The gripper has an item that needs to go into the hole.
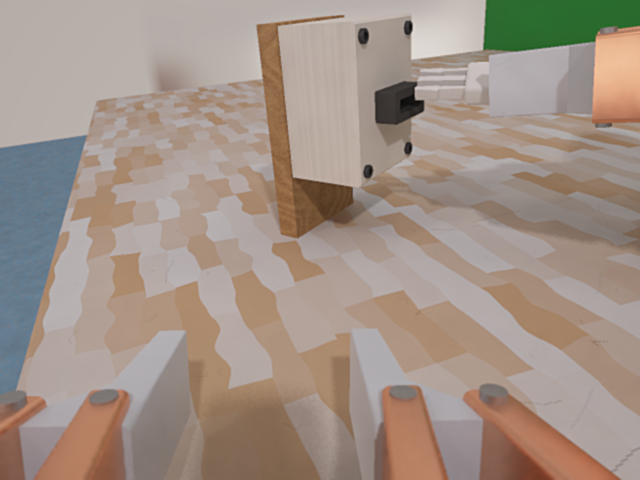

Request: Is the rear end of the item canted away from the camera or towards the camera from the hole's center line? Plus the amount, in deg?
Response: Away, 18°

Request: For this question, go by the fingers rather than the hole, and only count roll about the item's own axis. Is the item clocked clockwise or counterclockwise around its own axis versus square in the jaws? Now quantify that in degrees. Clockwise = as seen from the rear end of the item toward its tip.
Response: Counterclockwise, 24°

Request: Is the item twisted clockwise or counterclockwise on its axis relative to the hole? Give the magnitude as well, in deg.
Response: Counterclockwise, 18°

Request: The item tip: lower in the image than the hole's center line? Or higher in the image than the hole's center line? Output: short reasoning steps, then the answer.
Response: Tip at (418, 84), hole at (410, 102)
Gap along the axis ≈ 3.2 mm
Pushed straight in, it lands at (410, 84)
Its miss has a component of 18.3 px up in the image
Scale that way ≈ 2.51 px/mm
Offset = 18.3 / 2.51 = 7.3 mm
Final answer: Higher

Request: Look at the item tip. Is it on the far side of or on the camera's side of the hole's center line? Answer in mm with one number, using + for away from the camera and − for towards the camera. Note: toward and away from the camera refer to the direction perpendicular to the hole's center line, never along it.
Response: -1.4

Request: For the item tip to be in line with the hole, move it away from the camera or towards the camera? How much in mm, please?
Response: Away, 1.4 mm

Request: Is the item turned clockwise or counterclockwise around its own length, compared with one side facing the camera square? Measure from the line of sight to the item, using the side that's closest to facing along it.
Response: Counterclockwise
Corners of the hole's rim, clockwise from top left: (399, 99), (421, 91), (420, 105), (399, 114)
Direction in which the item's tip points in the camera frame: [-0.94, -0.07, 0.32]
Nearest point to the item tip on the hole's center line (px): (417, 102)
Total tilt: 18°
